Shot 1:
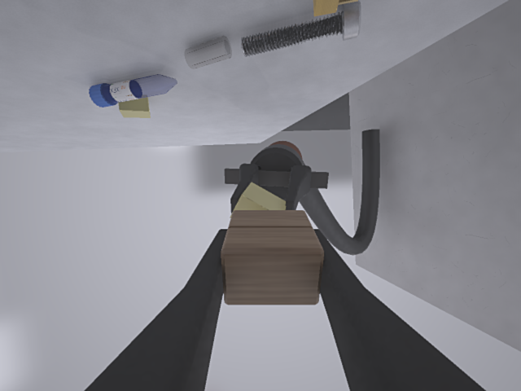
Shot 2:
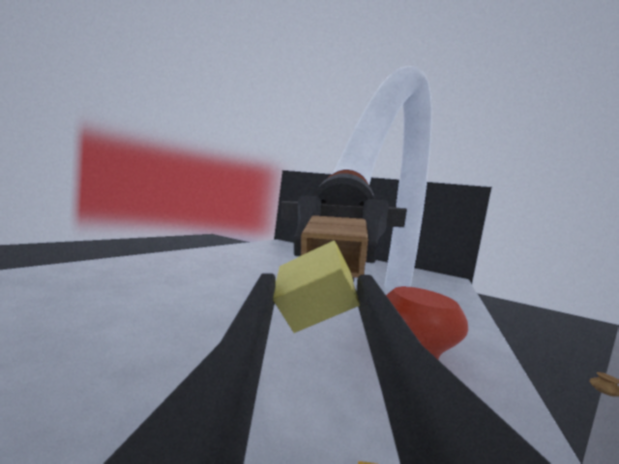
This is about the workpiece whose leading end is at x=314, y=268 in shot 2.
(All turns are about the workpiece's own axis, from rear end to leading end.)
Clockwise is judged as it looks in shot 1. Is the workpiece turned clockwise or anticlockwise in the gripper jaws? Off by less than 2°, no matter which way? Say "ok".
Clockwise
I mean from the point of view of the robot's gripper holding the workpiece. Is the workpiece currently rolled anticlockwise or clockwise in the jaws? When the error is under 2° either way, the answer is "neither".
Anticlockwise
